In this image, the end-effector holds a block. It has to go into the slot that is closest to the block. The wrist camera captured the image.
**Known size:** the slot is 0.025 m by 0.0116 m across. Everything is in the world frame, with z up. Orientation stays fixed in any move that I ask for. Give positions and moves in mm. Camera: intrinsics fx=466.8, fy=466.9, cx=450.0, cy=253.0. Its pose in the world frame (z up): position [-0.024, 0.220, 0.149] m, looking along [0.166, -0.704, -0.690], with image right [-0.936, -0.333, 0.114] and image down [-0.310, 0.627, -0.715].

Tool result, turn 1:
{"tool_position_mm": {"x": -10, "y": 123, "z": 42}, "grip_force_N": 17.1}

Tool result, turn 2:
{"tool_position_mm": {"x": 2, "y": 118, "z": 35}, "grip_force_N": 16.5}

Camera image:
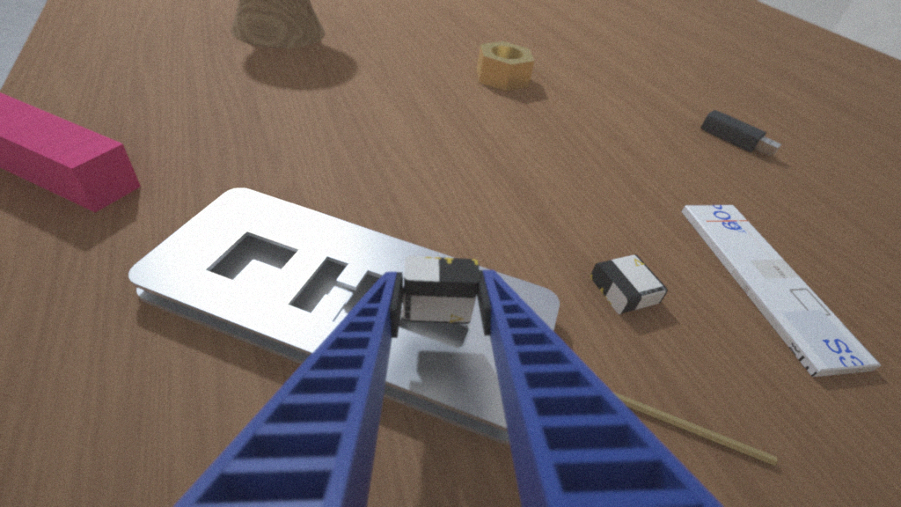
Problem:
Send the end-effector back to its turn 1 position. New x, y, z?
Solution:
{"x": -10, "y": 123, "z": 42}
